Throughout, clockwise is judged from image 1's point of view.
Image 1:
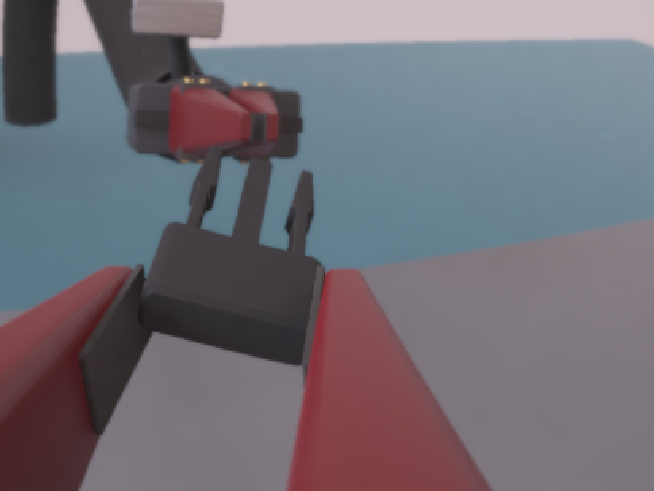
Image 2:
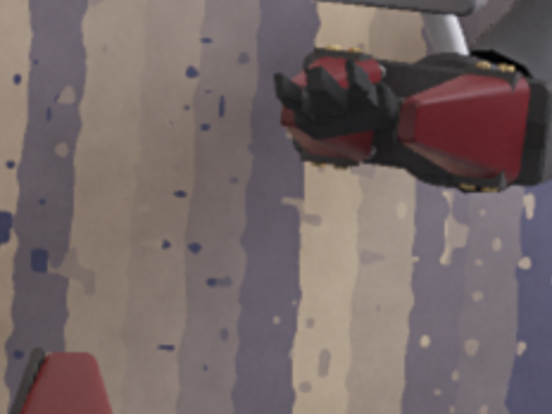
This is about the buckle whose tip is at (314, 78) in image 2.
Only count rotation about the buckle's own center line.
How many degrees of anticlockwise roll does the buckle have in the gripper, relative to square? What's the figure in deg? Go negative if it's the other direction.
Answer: -18.1

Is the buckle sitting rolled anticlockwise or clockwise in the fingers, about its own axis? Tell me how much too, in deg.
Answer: clockwise, 18.1°
